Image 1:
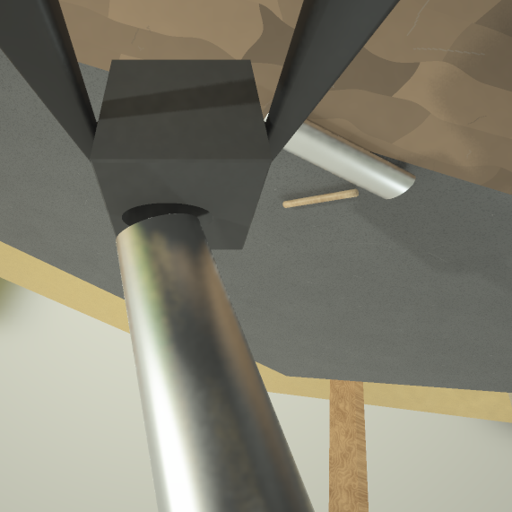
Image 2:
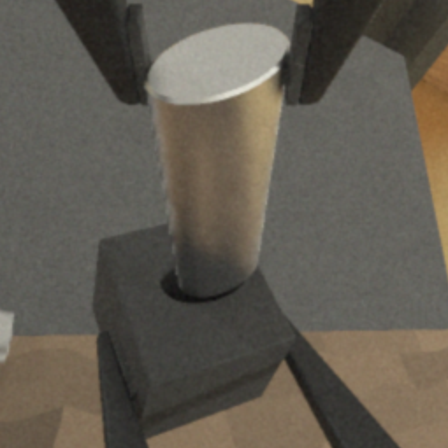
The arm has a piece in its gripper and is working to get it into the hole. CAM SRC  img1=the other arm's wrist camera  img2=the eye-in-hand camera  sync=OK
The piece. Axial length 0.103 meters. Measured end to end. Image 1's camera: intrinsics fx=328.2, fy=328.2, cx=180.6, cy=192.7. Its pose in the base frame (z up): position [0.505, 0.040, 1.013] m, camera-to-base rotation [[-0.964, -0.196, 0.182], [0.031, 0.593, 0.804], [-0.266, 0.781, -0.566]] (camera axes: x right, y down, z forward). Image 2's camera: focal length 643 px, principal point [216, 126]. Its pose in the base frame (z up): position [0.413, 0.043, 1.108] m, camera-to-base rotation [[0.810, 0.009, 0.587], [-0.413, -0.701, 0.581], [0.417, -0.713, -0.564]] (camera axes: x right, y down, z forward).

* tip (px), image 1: [157, 230]
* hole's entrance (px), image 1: [167, 218]
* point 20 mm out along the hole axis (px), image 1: [165, 280]
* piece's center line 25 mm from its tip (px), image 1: [179, 307]
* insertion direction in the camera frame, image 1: [0.00, -0.80, 0.59]
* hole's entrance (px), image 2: [204, 275]
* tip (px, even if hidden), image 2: [218, 269]
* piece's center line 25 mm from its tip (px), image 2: [218, 238]
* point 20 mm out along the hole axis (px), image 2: [217, 239]
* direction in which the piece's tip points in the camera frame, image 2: [0.00, 0.52, 0.85]
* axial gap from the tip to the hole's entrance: 5.2 mm
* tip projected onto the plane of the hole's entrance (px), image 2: [215, 278]
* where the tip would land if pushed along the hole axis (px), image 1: [158, 215]

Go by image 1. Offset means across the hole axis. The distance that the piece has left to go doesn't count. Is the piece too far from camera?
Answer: No

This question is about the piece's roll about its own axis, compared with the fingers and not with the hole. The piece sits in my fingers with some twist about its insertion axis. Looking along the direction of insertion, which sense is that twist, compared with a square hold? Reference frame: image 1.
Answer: Counterclockwise

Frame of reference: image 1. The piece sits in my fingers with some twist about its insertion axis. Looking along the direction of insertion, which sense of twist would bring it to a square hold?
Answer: Clockwise

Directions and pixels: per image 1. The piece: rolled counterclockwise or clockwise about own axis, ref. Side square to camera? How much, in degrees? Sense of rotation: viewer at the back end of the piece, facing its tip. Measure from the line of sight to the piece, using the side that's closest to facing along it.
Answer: 3° clockwise

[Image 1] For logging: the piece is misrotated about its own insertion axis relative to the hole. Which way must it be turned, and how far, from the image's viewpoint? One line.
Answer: clockwise 2 degrees

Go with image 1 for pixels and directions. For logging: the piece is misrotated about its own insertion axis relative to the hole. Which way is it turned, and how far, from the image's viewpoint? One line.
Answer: counterclockwise 2 degrees

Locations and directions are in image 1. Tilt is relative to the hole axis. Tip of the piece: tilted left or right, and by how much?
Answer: Left by 14°

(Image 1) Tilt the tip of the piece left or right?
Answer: Right

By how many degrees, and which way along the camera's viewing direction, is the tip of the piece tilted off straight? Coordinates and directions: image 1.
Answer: 9° away from the camera

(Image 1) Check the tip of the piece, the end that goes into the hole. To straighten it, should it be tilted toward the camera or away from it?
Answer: Toward the camera
